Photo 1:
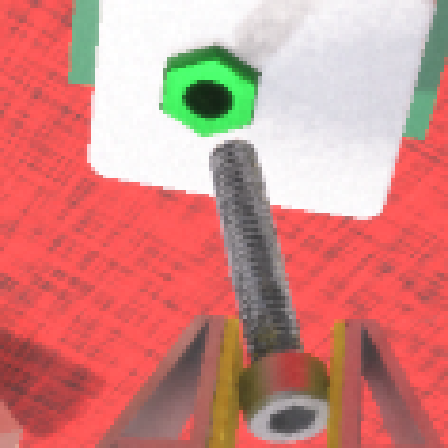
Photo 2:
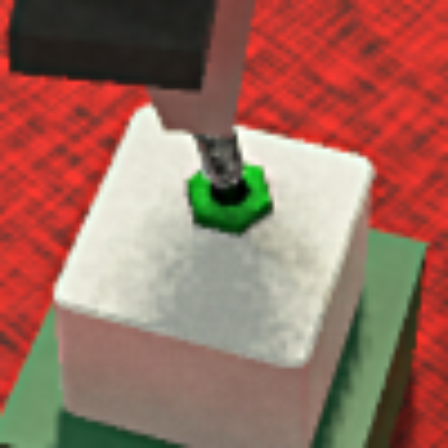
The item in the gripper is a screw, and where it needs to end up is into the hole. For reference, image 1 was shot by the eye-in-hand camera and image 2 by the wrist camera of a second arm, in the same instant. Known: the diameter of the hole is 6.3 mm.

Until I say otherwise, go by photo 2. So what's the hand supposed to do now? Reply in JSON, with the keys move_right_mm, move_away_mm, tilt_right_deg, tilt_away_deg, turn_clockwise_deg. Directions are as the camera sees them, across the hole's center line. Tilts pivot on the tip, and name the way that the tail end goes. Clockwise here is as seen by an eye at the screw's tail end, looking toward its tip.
{"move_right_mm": 0.8, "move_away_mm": 3.9, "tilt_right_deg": 7, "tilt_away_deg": 14, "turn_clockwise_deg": 0}
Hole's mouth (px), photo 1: (208, 99)
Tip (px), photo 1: (232, 155)
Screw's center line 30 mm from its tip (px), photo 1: (278, 364)
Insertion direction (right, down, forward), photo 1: [0.02, -0.52, 0.85]
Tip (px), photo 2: (223, 167)
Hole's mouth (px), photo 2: (229, 189)
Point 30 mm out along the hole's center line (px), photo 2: (230, 50)
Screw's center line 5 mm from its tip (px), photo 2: (219, 152)
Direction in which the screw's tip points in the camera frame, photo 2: [0.10, 0.53, 0.84]
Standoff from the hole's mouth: 9.8 mm
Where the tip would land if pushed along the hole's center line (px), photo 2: (223, 211)
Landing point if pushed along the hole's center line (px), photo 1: (241, 102)
